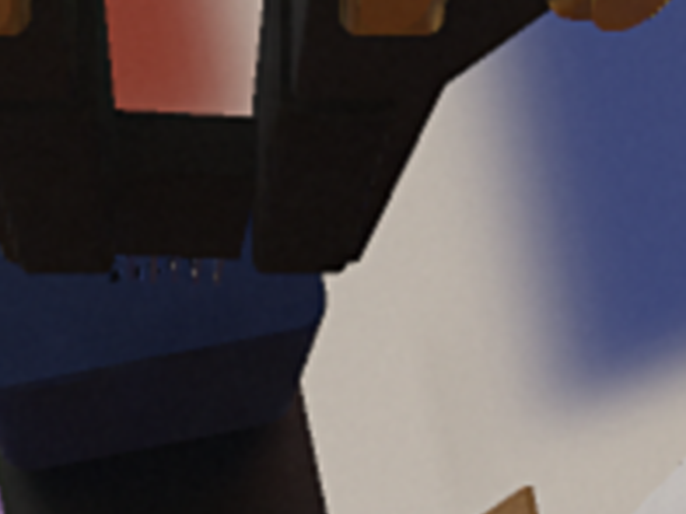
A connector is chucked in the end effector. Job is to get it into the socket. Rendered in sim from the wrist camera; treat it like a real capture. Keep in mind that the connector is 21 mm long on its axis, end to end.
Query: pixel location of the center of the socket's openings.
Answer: (152, 258)

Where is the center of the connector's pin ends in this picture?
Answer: (174, 269)

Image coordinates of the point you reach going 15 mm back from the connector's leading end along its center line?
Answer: (182, 183)

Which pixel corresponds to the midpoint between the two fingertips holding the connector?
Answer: (183, 182)

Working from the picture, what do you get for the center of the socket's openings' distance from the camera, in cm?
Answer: 12.3 cm

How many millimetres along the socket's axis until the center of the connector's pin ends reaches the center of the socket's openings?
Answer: 5 mm

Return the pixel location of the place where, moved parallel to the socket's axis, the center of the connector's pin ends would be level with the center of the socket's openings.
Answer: (173, 292)

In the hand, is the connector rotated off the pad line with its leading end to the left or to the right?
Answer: Left

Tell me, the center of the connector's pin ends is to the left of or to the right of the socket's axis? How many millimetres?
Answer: Right, 3 mm

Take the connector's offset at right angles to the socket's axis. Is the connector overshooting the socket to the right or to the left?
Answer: right

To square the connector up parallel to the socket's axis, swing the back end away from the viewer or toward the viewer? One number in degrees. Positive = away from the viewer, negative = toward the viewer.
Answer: +1

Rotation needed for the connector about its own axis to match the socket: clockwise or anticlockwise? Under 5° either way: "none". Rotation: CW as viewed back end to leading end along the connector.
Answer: Anticlockwise

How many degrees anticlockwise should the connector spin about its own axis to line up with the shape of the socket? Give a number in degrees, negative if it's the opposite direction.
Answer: +12

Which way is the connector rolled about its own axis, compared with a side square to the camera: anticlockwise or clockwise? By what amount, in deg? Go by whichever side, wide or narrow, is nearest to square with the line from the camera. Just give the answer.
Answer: Anticlockwise, 6°

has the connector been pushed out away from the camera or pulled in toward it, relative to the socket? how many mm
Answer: pulled in toward the camera, 4 mm

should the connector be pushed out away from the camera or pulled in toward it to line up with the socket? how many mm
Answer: pushed out away from the camera, 4 mm
